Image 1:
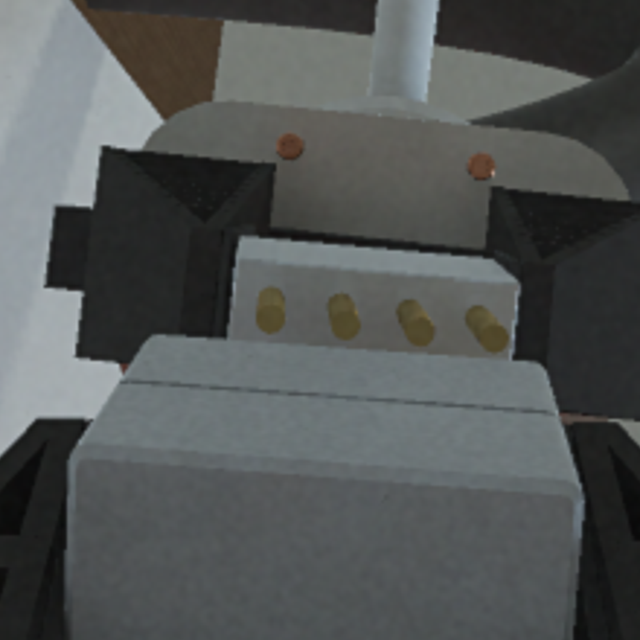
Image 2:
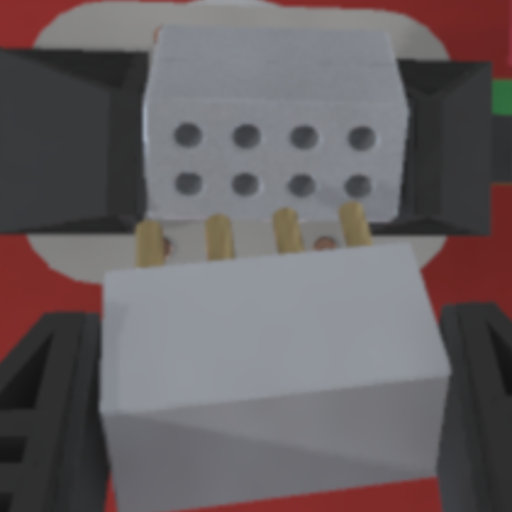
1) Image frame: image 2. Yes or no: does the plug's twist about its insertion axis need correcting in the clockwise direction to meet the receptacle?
Yes
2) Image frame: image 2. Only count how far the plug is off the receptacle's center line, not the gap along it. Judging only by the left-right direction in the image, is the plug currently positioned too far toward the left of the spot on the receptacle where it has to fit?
Yes
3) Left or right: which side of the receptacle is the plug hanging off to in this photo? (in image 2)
left
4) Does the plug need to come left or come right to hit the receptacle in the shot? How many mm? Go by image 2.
Right, 3.0 mm
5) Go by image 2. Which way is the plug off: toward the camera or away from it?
Toward the camera, 1.2 mm.
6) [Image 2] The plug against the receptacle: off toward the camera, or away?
toward the camera
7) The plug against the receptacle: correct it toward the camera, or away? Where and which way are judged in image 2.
away
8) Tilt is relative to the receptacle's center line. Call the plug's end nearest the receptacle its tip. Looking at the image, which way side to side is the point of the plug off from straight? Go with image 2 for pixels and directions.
Left
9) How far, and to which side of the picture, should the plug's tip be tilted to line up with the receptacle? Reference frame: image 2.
6° to the right
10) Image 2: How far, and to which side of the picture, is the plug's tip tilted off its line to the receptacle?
6° to the left
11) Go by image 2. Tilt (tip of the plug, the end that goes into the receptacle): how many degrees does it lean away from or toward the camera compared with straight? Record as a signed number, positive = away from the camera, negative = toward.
-7°
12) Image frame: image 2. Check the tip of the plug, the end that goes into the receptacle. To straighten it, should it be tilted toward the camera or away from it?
Away from it
